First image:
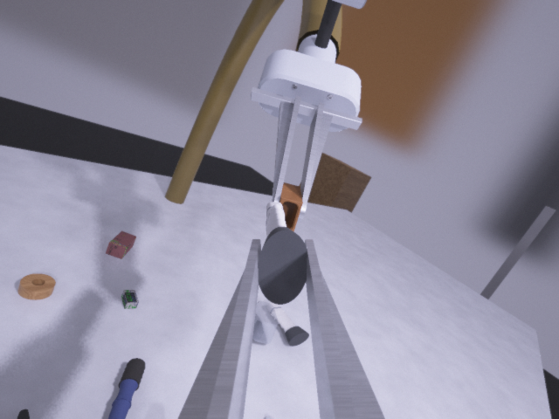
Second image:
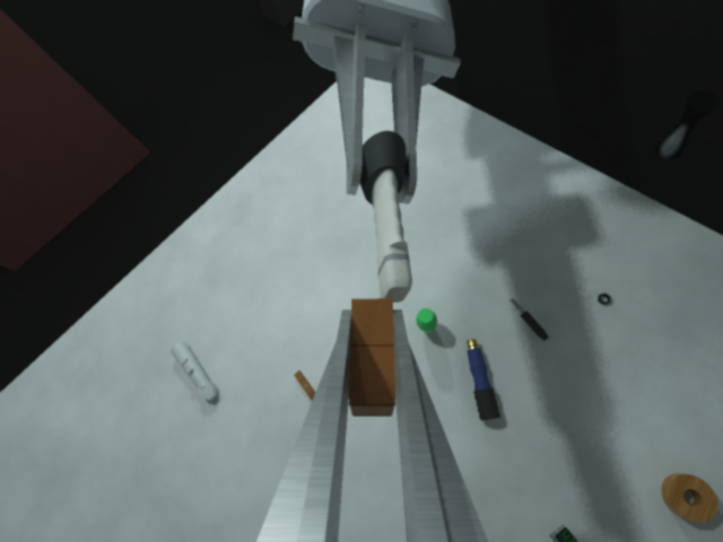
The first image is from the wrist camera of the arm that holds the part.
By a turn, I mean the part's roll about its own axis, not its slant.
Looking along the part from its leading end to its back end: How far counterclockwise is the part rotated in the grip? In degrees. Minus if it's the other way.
4
